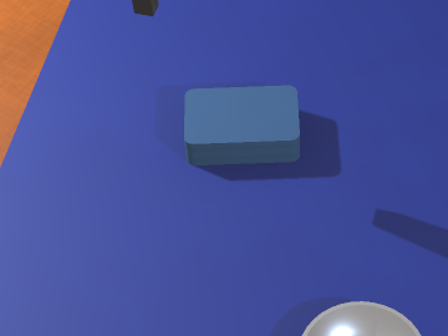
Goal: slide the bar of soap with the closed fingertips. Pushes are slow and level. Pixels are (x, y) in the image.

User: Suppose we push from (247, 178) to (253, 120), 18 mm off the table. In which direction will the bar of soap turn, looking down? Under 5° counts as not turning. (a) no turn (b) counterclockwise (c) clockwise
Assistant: b
